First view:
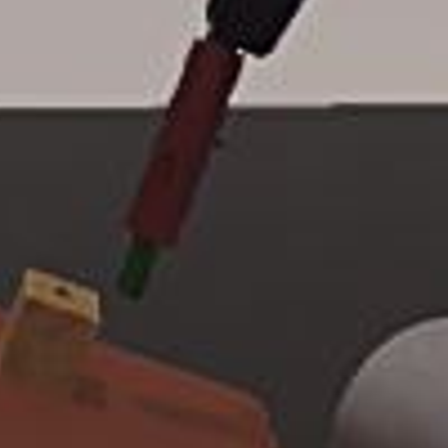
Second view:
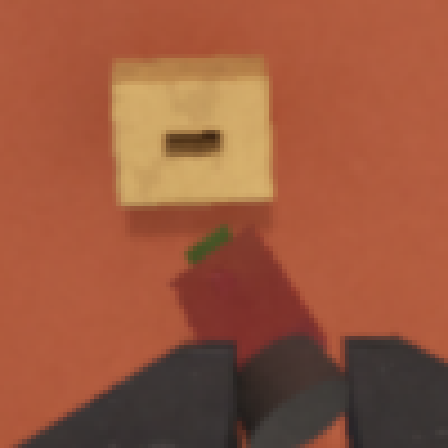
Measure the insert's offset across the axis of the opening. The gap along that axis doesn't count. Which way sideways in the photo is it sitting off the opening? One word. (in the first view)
right
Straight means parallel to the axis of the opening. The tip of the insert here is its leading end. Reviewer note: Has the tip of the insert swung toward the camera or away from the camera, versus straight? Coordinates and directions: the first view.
The tip has swung 6° toward the camera.
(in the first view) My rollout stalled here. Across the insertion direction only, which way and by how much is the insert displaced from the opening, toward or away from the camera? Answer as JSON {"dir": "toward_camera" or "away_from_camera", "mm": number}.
{"dir": "away_from_camera", "mm": 2}
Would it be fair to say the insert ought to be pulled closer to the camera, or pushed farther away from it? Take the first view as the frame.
pulled
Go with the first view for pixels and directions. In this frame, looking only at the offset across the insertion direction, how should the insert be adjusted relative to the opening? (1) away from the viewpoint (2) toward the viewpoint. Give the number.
2
